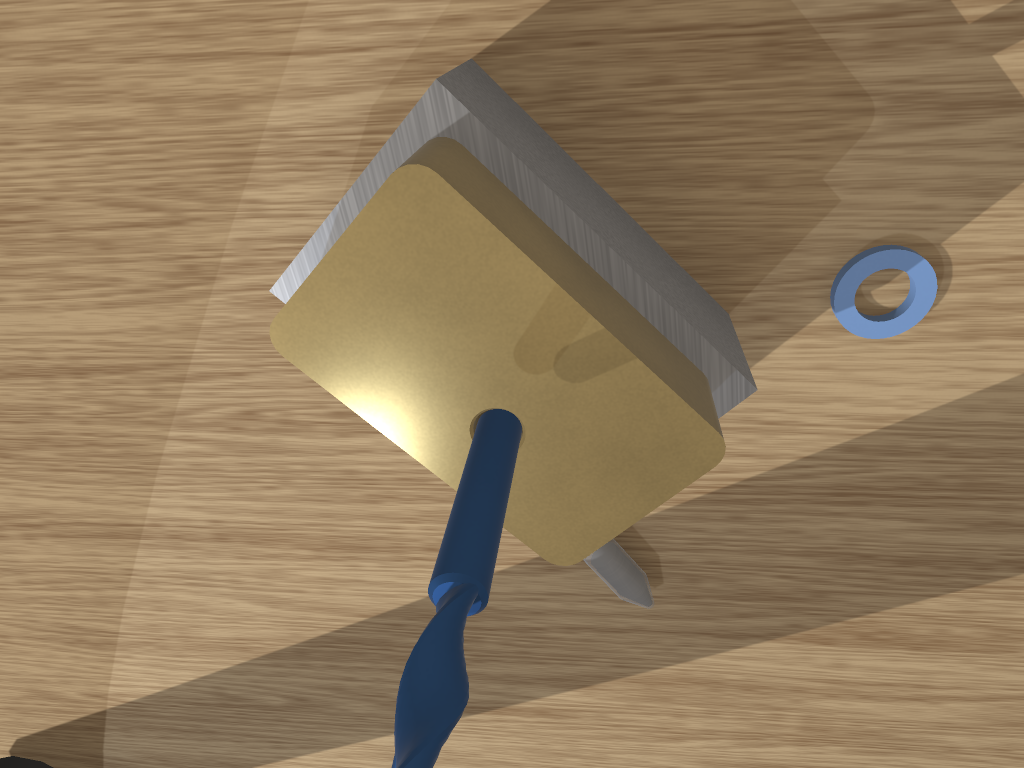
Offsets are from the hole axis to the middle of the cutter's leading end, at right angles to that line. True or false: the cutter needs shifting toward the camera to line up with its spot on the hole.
False

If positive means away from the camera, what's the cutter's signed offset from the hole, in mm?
-9.4 mm
